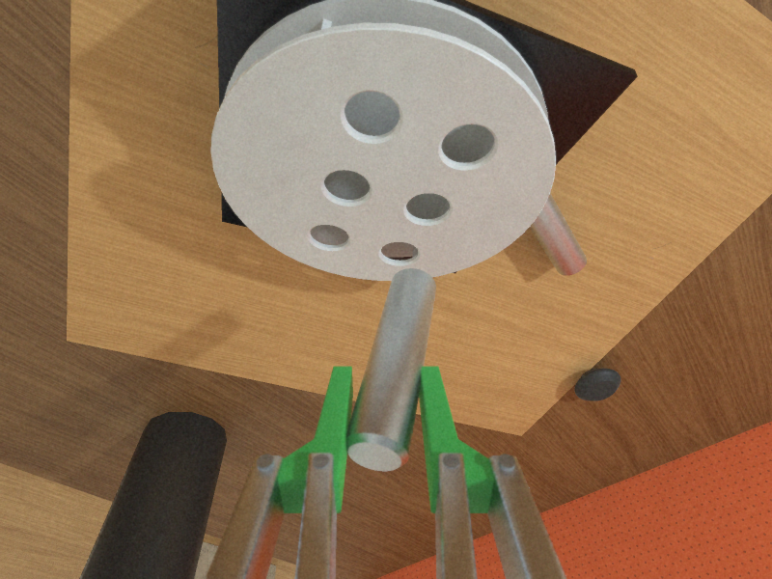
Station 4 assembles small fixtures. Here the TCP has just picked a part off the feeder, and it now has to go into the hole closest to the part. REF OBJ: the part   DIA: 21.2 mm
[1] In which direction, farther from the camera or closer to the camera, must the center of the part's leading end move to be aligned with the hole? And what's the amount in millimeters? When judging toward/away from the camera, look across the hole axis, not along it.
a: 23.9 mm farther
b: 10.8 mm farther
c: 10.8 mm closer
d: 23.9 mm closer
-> c
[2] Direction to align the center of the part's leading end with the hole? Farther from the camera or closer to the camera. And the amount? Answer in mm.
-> 10.8 mm closer
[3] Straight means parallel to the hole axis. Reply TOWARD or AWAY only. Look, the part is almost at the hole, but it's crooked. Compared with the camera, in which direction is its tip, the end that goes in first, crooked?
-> AWAY
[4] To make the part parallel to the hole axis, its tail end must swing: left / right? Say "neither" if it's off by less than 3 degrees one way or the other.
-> right
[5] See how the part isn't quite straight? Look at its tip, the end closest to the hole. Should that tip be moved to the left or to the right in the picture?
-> Left
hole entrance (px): (427, 210)
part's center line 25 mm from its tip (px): (405, 321)
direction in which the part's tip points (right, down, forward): [0.20, -0.64, 0.74]
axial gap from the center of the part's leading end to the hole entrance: 35.2 mm
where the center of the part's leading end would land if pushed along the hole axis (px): (414, 224)
